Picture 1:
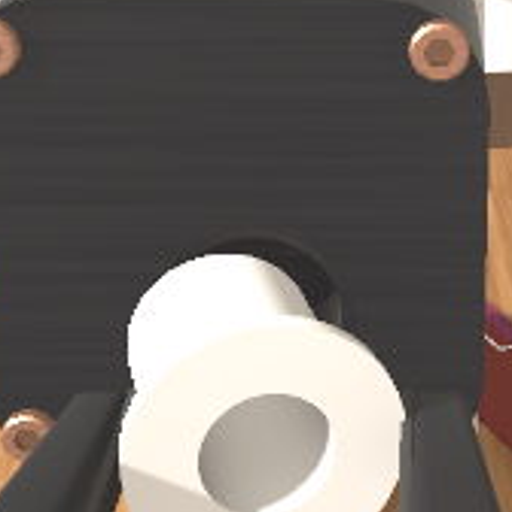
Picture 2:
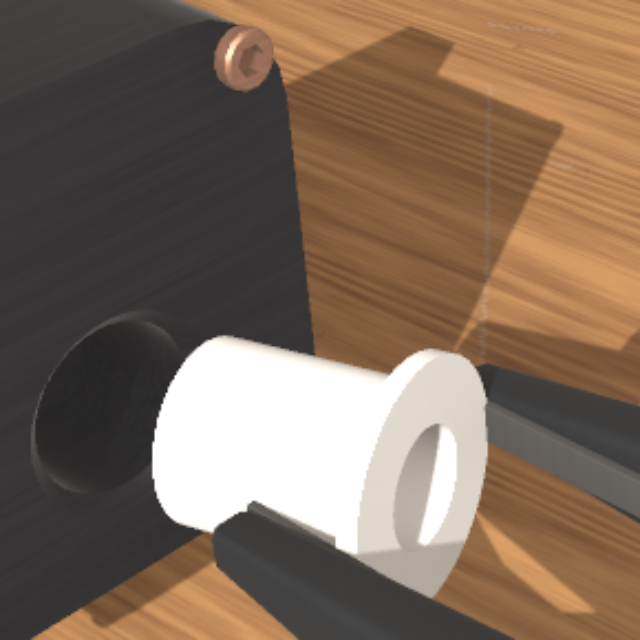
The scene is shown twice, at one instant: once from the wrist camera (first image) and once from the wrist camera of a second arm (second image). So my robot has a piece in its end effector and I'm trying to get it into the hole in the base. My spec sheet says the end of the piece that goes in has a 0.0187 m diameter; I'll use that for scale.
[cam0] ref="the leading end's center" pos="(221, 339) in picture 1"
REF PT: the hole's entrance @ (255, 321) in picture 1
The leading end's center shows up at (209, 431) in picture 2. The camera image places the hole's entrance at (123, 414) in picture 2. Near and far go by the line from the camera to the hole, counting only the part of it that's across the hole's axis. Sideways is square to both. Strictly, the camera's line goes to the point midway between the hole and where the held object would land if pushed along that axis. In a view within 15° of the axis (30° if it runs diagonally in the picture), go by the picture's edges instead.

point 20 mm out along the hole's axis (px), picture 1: (235, 412)
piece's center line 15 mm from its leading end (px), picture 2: (344, 466)
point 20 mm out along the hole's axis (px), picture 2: (251, 491)
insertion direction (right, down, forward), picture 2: [-0.73, -0.40, 0.55]
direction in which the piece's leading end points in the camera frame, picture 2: [-0.90, -0.23, 0.37]
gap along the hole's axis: 16.7 mm
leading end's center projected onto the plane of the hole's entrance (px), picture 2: (102, 367)
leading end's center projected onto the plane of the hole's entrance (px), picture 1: (239, 268)

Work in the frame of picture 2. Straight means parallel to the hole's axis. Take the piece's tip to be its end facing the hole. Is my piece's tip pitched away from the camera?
No.

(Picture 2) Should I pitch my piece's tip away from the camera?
Yes.

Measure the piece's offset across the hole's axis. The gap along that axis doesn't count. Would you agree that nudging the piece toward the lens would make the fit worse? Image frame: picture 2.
Yes

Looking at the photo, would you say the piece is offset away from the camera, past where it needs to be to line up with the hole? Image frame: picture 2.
No

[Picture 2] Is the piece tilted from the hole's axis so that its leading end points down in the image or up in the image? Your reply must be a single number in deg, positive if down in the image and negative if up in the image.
14

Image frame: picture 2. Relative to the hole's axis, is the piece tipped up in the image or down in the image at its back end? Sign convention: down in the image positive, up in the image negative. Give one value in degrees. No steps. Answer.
-14

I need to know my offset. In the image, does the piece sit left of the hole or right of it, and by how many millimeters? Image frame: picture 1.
Left of it, 3.1 mm

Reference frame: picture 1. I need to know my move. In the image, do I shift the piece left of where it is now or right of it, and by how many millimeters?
Right of it, 3.1 mm
